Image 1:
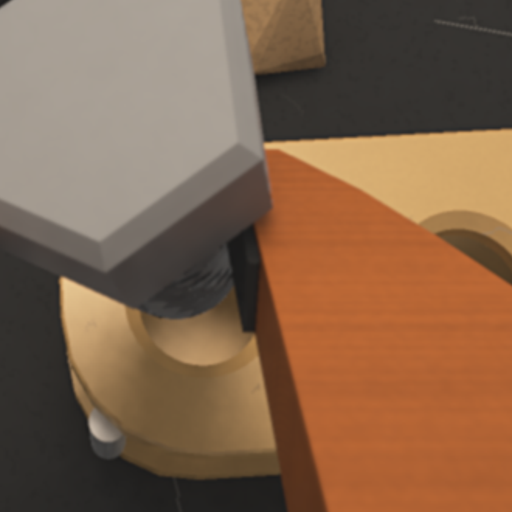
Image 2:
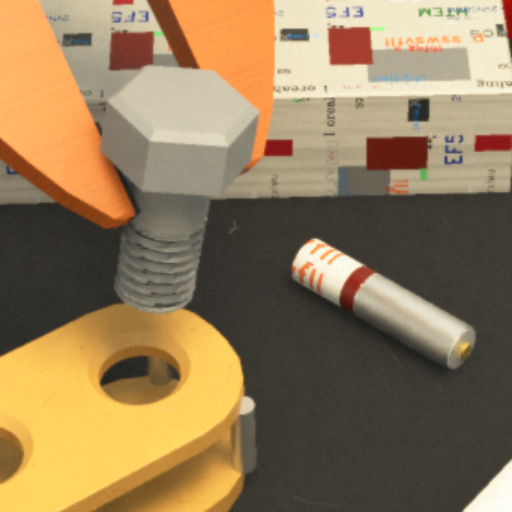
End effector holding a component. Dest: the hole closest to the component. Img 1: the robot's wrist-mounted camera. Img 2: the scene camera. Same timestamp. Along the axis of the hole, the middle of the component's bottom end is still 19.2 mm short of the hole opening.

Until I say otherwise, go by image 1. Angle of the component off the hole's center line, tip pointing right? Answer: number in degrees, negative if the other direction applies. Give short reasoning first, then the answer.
Tip at (176, 254)
30 mm back along its center line: (127, 158)
If it were straight, that would be at (196, 153)
The difference has a component of 65.6 px left
At about 10.99 px/mm, that's 65.6 / 10.99 = 6.0 mm
Its top leans asin(6.0 / 30) = 12° that way, so its tip points right
=> 12
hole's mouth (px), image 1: (201, 298)
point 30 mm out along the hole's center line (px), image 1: (223, 224)
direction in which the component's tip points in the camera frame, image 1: [0.21, 0.46, 0.86]
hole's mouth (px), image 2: (139, 368)
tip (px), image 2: (153, 290)
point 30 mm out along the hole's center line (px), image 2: (131, 257)
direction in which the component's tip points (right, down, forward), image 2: [-0.17, 0.83, 0.53]
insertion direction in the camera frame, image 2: [0.00, 0.77, 0.63]
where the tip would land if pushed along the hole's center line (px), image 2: (158, 359)
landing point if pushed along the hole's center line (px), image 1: (168, 298)
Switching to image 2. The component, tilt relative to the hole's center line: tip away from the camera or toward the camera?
toward
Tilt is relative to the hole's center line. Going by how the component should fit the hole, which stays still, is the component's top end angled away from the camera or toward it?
The top end is angled 6 degrees away from the camera.
